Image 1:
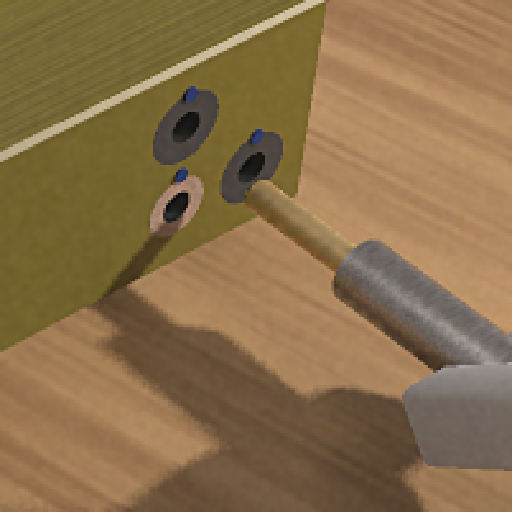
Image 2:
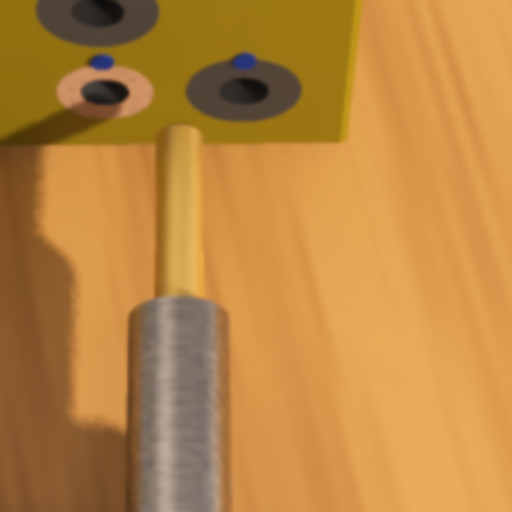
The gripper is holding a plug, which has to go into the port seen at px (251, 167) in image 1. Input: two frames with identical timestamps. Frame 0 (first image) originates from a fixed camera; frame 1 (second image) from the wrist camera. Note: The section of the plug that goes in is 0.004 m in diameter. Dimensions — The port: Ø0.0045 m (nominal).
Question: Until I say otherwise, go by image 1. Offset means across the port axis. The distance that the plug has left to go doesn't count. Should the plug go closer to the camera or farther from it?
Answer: Farther
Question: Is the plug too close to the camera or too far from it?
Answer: Too close
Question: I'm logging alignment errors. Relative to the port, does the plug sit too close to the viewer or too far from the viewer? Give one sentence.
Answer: It sits too close to the viewer.
